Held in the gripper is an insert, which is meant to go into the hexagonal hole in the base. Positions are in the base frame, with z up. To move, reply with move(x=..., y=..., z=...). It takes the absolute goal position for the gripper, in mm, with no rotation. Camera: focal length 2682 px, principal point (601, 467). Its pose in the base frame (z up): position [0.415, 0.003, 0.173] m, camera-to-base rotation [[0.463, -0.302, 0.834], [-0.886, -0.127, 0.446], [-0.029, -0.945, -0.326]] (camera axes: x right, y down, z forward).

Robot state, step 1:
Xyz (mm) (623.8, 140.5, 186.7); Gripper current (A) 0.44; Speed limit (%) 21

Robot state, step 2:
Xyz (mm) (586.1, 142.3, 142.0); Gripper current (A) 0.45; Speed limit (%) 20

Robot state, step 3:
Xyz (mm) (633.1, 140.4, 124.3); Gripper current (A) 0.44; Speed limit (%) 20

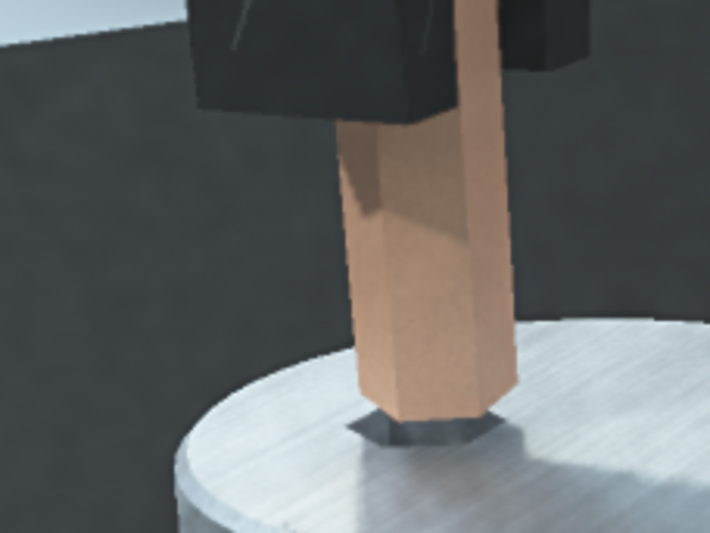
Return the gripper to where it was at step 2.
move(x=586.1, y=142.3, z=142.0)
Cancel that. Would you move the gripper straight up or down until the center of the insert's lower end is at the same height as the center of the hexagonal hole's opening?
move(x=633.1, y=140.4, z=120.3)
